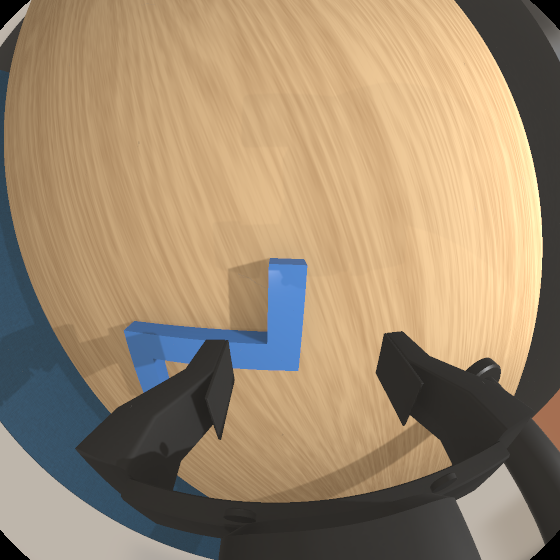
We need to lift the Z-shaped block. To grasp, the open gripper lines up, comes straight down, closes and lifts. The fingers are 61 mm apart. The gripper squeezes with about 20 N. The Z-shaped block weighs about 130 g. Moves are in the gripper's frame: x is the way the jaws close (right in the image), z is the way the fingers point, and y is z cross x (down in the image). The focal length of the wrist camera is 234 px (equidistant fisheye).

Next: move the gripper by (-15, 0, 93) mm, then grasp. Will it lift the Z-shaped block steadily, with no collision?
Yes.
